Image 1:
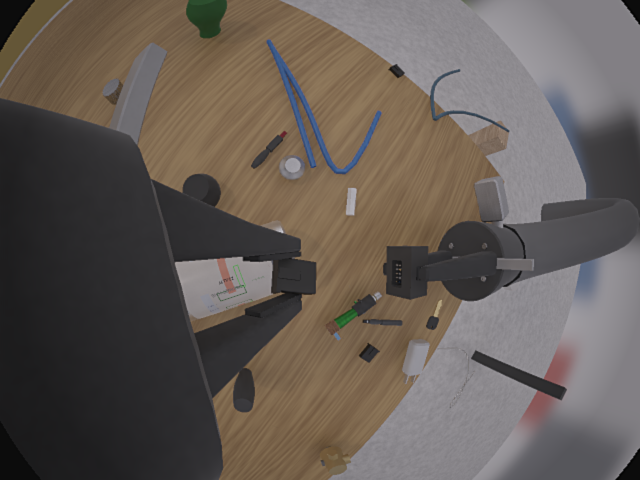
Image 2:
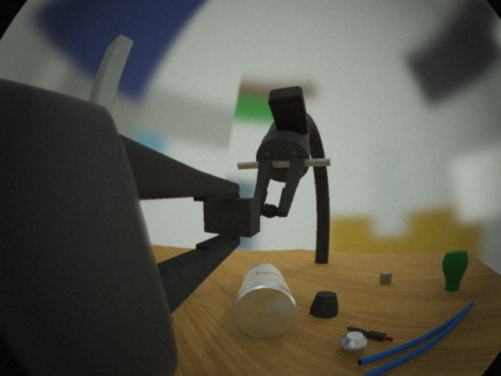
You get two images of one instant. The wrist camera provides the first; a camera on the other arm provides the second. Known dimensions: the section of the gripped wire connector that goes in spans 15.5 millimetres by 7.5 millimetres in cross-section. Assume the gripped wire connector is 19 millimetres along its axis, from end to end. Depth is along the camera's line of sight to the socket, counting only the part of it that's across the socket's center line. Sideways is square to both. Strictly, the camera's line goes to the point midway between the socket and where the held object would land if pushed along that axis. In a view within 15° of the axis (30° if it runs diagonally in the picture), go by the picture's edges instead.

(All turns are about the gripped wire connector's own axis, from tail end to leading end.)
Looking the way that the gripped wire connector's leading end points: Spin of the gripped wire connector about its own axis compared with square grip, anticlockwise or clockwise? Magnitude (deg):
16° anticlockwise
